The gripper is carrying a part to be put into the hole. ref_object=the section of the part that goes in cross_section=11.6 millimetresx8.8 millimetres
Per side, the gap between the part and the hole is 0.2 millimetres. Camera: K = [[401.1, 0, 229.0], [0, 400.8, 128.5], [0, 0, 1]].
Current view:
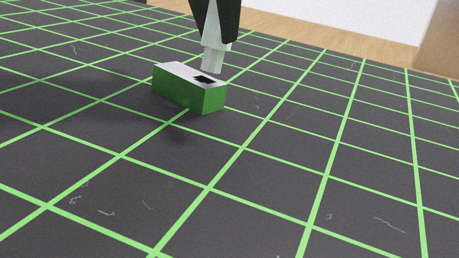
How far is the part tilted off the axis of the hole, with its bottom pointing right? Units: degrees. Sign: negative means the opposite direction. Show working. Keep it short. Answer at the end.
Bottom at (210, 71)
20 mm back along its center line: (216, 40)
If it were straight, that would be at (214, 41)
The difference has a component of 1.9 px right
At about 1.6 px/mm, that's 1.9 / 1.6 = 1.2 mm
Its top leans asin(1.2 / 20) = 3° that way, so its bottom points left
So: -3
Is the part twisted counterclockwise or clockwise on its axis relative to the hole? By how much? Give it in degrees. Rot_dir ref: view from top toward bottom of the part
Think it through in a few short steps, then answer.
Across its bottom, its midline runs from (203, 69) to (216, 73)
Matched to the hole, that would run from (203, 69) to (216, 73)
So it's rolled about 0°
So: 0 deg
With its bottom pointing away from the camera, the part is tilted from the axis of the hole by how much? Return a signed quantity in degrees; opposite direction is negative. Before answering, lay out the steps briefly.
If it were straight, the part would be seen about 72° from end-on
It's seen about 83° from end-on
Its top leans 83 - 72 = 11° farther from the camera, so its bottom points closer to the camera
So: -11
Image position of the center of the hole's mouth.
(204, 79)
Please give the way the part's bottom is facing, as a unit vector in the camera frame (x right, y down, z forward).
[-0.22, 0.94, 0.24]
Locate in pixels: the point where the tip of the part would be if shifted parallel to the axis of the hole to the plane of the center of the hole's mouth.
(209, 78)
